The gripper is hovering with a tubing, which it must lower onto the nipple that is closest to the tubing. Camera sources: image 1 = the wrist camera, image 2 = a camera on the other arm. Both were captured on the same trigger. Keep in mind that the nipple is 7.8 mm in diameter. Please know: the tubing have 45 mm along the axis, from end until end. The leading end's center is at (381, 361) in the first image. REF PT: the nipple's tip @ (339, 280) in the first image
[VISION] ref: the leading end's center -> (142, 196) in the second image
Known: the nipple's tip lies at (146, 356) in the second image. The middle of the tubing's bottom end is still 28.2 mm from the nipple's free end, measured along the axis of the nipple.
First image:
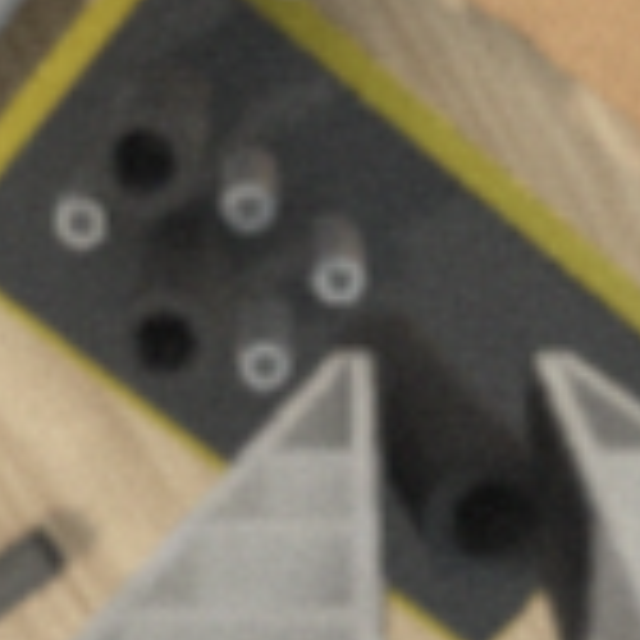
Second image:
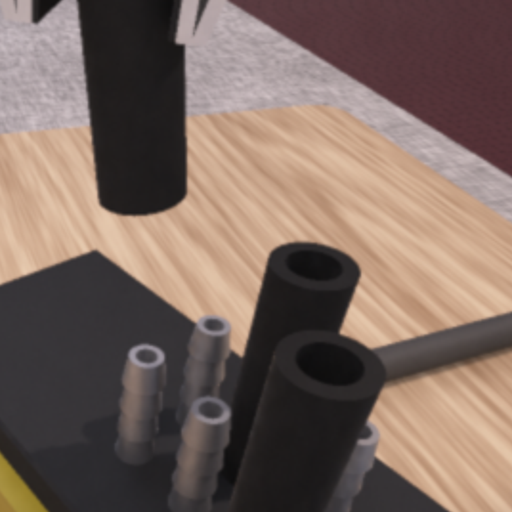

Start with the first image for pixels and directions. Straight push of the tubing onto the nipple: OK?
Not yet. Swing the tubing's back end 9° left and 2° toward the camera, pivoting on its leading end. Move the tubing 3.3 mm left and 3.0 mm toward the camera. Then slide it straight on.
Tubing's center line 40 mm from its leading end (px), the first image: (476, 496)
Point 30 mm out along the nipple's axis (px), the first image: (350, 348)
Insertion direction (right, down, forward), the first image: [-0.05, -0.28, 0.96]
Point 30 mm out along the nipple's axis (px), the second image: (167, 195)
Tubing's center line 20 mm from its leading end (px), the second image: (133, 51)
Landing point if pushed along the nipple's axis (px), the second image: (127, 344)
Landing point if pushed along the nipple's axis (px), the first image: (367, 296)

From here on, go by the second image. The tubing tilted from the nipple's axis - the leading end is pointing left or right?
Right

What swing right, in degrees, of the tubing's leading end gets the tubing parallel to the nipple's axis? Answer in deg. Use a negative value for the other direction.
-9
